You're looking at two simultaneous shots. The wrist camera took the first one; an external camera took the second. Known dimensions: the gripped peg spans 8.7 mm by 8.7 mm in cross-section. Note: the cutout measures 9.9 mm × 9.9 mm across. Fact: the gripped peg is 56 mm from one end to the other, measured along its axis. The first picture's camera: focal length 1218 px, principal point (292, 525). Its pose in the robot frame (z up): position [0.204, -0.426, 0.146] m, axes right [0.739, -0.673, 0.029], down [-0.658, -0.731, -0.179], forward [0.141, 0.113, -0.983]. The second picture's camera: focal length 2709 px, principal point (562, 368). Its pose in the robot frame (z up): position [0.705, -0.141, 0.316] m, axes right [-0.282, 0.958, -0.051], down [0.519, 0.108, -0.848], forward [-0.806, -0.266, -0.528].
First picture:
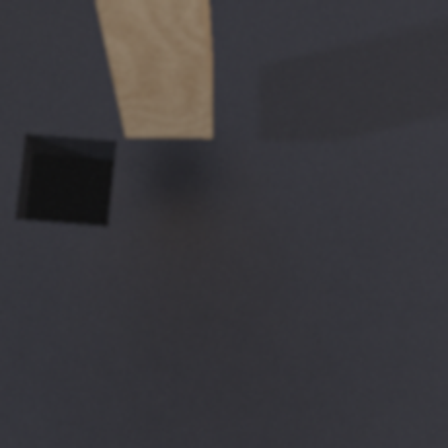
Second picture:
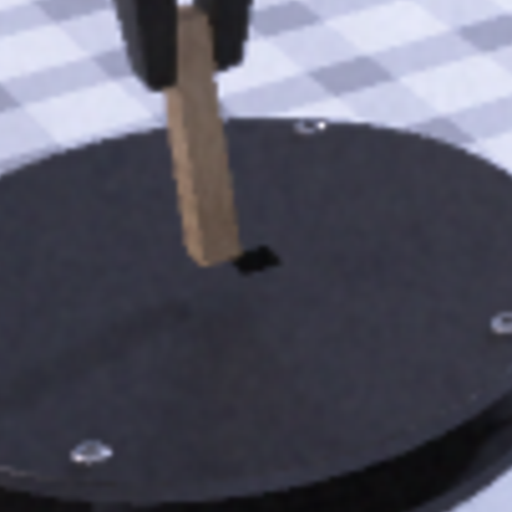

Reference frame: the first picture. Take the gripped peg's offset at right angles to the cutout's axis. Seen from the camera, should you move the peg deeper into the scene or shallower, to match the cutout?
Shallower
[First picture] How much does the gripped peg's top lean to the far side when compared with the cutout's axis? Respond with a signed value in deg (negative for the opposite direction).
-1
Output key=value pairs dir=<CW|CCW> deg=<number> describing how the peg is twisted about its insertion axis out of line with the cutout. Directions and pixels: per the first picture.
dir=CCW deg=5
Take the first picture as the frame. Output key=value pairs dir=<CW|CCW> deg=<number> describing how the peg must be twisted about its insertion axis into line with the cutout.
dir=CW deg=5
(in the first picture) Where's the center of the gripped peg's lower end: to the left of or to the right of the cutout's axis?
Right
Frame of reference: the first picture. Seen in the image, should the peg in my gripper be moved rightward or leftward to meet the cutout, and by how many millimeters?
Leftward, 12.4 mm
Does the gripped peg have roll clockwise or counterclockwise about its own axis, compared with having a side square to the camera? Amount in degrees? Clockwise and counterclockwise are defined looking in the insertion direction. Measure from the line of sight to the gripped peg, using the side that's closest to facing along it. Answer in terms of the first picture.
Clockwise, 7 degrees
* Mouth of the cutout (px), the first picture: (66, 179)
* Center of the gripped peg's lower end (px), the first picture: (169, 97)
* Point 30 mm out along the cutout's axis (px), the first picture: (11, 14)
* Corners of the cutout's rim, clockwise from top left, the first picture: (25, 133), (117, 140), (108, 227), (14, 219)
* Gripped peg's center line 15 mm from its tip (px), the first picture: (157, 13)
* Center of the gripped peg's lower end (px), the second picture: (214, 254)
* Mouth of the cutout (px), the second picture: (255, 260)
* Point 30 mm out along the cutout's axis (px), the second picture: (239, 137)
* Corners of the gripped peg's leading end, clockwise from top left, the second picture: (187, 252), (223, 240), (241, 255), (204, 267)
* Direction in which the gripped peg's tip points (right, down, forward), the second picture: [0.06, 0.86, 0.51]
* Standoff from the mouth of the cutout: 7.8 mm
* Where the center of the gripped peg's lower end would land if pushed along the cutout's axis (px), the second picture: (218, 285)
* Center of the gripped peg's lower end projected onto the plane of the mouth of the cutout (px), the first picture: (174, 135)
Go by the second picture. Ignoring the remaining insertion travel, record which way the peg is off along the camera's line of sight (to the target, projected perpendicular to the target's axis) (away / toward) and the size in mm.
Toward, 9.2 mm
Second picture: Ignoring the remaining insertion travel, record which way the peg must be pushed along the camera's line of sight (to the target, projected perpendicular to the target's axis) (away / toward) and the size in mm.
Away, 9.2 mm
